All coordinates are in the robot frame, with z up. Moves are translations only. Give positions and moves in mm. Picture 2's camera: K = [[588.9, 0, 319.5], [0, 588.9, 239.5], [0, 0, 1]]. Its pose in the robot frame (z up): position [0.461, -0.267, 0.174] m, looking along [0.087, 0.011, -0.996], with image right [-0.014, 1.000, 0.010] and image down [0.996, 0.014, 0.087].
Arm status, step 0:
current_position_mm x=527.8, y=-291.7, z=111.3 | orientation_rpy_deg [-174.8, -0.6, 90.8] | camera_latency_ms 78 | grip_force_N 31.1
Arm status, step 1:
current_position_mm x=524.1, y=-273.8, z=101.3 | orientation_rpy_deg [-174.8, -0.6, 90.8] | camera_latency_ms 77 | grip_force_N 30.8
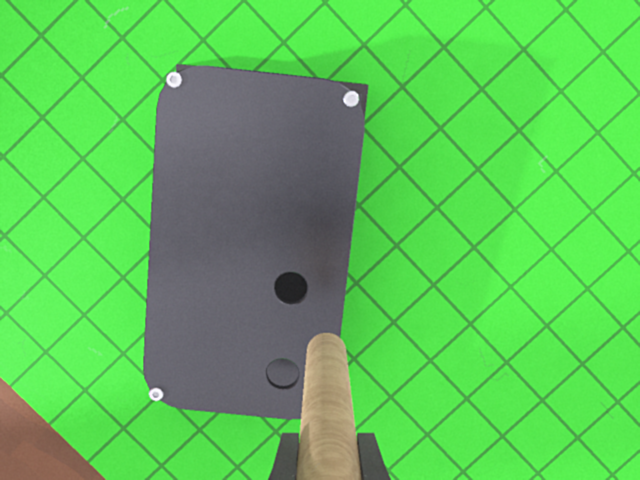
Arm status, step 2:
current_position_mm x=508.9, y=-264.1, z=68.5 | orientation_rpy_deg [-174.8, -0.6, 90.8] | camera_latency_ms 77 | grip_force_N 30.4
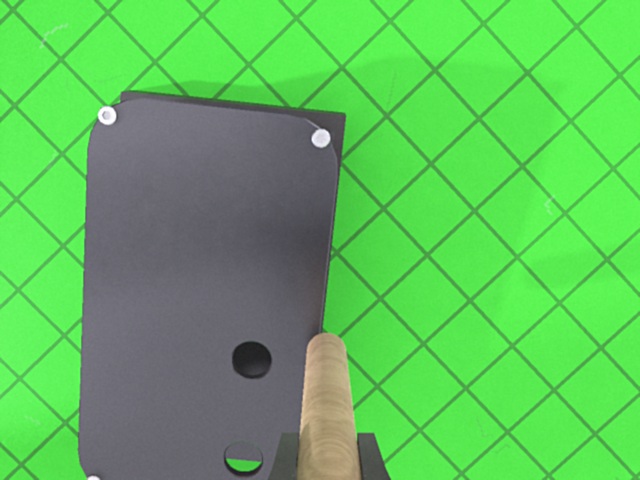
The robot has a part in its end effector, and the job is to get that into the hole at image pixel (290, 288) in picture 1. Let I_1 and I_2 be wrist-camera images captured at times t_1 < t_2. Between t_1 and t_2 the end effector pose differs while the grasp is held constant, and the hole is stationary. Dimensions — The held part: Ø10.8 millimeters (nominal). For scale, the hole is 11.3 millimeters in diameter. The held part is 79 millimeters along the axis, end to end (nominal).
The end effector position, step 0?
x=527.8, y=-291.7, z=111.3

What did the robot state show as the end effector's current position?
x=508.9, y=-264.1, z=68.5

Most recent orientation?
[-174.8, -0.6, 90.8]
